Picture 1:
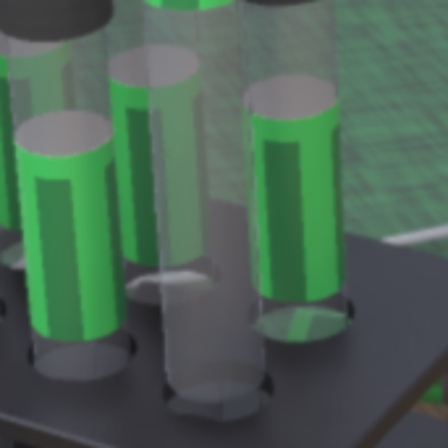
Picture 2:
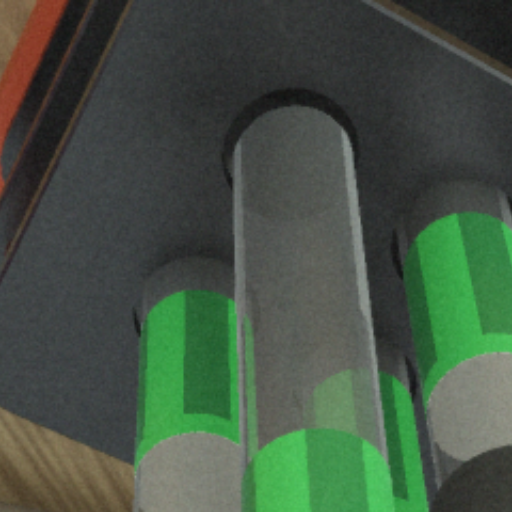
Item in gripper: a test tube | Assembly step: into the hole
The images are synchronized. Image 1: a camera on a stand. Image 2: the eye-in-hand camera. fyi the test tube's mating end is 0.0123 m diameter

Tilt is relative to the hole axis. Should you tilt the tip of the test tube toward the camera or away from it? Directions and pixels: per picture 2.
away
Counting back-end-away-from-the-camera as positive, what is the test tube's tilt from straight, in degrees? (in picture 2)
3 degrees
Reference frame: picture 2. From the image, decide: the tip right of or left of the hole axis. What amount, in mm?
0.1 mm right
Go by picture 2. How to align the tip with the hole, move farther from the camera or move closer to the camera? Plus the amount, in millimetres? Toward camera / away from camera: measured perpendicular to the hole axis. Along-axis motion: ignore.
0.6 mm farther
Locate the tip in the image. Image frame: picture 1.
(216,381)
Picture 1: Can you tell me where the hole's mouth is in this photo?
(218,390)
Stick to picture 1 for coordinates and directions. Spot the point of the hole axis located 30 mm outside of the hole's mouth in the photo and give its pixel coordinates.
(204,178)
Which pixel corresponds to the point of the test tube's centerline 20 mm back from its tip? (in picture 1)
(208,236)
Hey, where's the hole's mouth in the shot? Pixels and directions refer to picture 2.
(290,156)
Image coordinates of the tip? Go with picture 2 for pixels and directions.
(292,158)
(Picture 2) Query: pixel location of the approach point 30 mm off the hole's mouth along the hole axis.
(302,310)
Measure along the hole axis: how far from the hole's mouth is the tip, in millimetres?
1.7 mm
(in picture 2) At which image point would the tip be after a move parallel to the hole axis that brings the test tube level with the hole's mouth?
(291,150)
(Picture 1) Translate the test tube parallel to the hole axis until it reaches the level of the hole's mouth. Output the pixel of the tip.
(217,392)
